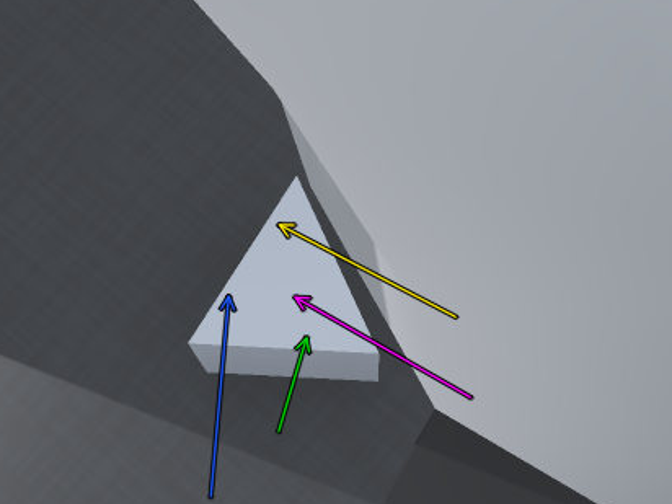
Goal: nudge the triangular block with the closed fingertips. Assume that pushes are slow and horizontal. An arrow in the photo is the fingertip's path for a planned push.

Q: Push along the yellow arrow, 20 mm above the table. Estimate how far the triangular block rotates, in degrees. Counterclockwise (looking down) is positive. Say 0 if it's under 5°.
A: 30
